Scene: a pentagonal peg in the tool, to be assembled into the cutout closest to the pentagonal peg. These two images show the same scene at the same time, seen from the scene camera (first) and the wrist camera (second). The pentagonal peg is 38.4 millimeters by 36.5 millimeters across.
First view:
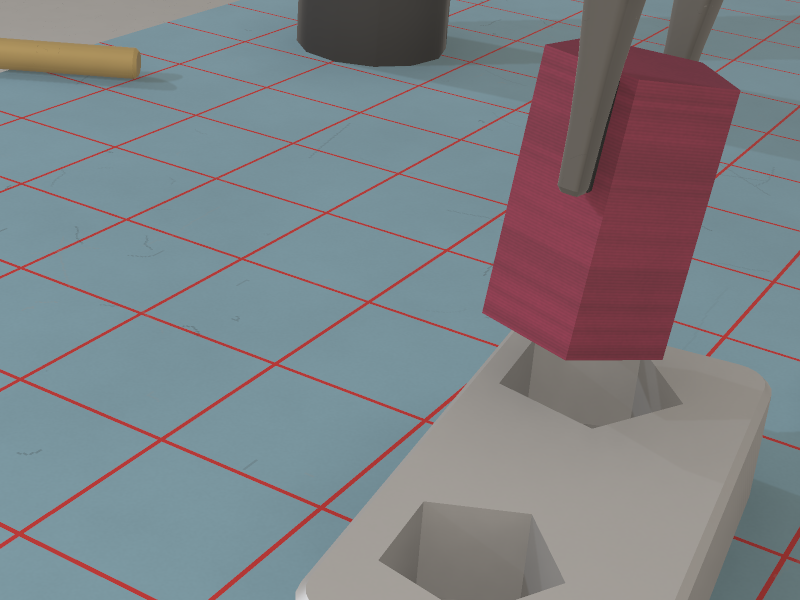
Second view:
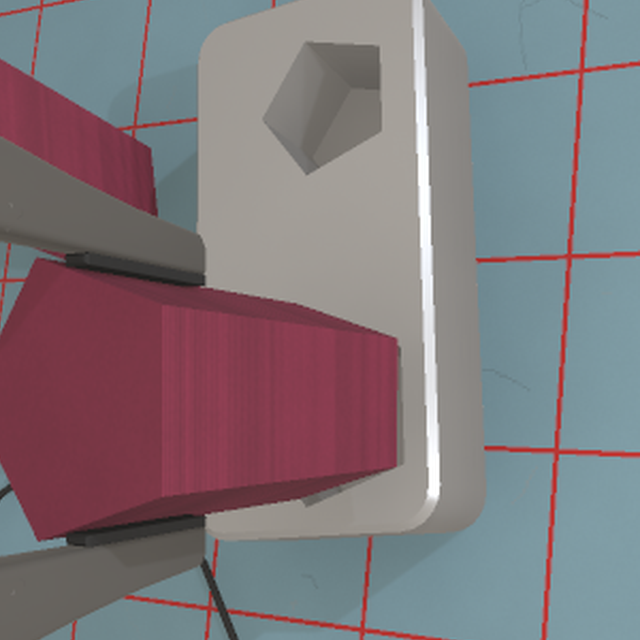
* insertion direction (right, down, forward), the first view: [-0.07, 0.89, 0.44]
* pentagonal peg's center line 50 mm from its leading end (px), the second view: (114, 400)
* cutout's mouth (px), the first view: (590, 378)
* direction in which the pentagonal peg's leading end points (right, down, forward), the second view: [0.43, -0.02, 0.90]
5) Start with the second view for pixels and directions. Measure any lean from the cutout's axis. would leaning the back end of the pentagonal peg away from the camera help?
no
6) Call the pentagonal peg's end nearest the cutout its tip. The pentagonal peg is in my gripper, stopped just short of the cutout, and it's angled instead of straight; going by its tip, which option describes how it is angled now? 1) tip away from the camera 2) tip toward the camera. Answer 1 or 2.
2
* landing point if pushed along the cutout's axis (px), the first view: (567, 372)
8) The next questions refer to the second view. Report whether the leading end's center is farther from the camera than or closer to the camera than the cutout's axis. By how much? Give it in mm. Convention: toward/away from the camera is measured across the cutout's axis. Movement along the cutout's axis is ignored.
closer, 4.8 mm
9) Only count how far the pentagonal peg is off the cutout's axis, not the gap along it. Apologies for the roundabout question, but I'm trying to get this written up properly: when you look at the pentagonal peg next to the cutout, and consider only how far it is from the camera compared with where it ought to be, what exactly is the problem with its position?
It's too close to the camera
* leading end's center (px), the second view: (323, 402)
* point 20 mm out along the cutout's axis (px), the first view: (602, 295)
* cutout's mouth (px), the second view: (331, 412)
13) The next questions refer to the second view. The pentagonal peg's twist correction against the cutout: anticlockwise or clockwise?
The twist correction is anticlockwise.
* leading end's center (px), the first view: (574, 326)
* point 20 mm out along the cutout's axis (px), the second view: (275, 397)
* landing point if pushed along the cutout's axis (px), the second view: (352, 410)
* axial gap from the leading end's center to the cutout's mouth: 11.4 mm
